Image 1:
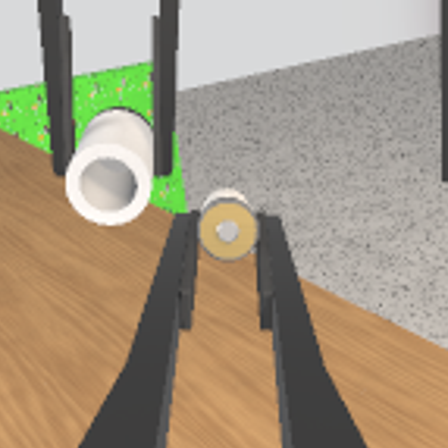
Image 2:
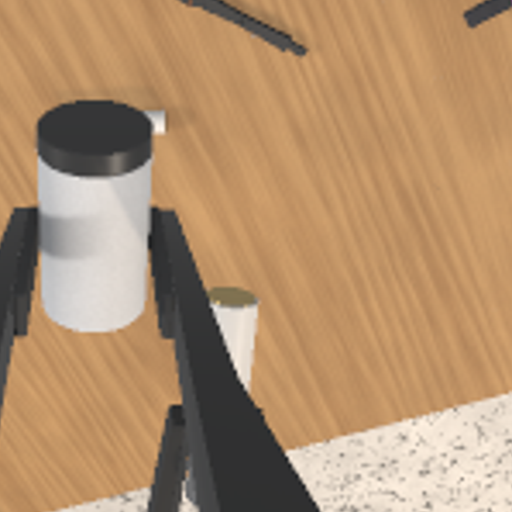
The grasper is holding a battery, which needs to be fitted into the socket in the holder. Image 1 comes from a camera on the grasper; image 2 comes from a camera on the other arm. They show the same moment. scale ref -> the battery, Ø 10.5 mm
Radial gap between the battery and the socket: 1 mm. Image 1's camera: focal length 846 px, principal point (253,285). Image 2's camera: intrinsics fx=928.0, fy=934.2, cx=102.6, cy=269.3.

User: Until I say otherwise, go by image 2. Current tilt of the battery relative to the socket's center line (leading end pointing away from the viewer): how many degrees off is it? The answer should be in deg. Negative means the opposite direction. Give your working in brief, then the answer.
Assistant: Leading end at (230,296)
10 mm back along its center line: (225,344)
If it were straight, that would be at (225,337)
The difference has a component of 9.4 px toward the viewer
At about 3.41 px/mm, that's 9.4 / 3.41 = 2.8 mm
Its back end leans asin(2.8 / 10) = 16° that way, so its leading end points away from the viewer
Answer: 16

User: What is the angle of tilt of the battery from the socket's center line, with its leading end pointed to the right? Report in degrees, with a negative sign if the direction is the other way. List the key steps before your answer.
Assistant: Leading end at (230,296)
10 mm back along its center line: (225,344)
If it were straight, that would be at (225,337)
The difference has a component of 0.3 px to the left
At about 5.24 px/mm, that's 0.3 / 5.24 = 0.1 mm
Its back end leans asin(0.1 / 10) = 1° that way, so its leading end points to the right
Answer: 1

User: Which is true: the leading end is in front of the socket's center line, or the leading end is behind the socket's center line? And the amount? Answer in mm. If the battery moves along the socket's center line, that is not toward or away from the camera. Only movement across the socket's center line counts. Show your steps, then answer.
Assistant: Image 2: leading end at (230,296), socket at (93,299)
Image 1: leading end at (226,212), socket at (108,185)
Let g be the gap along the axis, d the offset away from image 2's camera, and s the offset to the right in image 2
s ≈ 25.0 mm
In image 2 it looks -0.7 mm out along the axis: 0.79 g - 0.62 d + 0.06 s = -0.7
In image 1 it looks -1.4 mm out along the axis: 0.32 g + 0.87 d - 0.36 s = -1.4
Solving: g = 3.2 mm, d = 7.6 mm
Answer: Behind, 7.6 mm

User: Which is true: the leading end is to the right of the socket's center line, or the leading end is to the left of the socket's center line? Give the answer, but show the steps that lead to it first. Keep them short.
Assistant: Leading end at (230,296), socket at (93,299)
Gap along the axis ≈ 3.1 mm
Pushed straight in, it lands at (232,282)
Its miss has a component of 137.2 px to the right
Scale that way ≈ 5.49 px/mm
Offset = 137.2 / 5.49 = 25.0 mm
Answer: Right
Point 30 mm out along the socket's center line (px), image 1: (94,235)
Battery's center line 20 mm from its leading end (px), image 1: (226,219)
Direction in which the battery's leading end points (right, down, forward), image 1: [-0.04, -0.15, 0.99]
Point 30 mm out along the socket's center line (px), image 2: (92,418)
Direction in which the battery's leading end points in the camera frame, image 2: [0.04, -0.94, -0.35]
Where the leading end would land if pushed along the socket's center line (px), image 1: (225,207)
